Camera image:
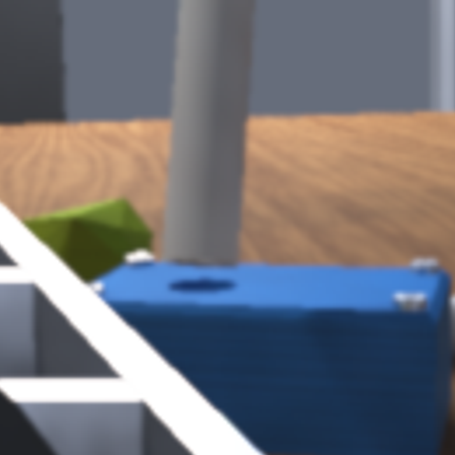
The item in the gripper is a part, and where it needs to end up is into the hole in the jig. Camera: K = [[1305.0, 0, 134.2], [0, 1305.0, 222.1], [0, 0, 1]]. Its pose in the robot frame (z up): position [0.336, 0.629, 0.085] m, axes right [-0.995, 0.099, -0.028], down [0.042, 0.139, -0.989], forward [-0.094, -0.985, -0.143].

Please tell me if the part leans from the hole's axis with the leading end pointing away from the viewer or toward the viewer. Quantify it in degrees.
Toward, 15°
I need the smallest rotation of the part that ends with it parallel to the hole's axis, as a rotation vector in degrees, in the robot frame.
[-14, 7, 0]
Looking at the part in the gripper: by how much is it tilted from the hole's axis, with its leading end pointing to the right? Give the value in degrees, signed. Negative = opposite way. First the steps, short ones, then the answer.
Leading end at (199, 264)
30 mm back along its center line: (210, 109)
If it were straight, that would be at (196, 105)
The difference has a component of 14.0 px to the right
At about 5.28 px/mm, that's 14.0 / 5.28 = 2.7 mm
Its top leans asin(2.7 / 30) = 5° that way, so its leading end points to the left
Answer: -5
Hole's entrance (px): (202, 285)
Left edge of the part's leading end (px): (161, 261)
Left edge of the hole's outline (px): (167, 286)
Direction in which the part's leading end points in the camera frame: [-0.07, 0.99, -0.11]
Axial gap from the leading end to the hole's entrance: 10.9 mm
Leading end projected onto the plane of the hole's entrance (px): (201, 320)
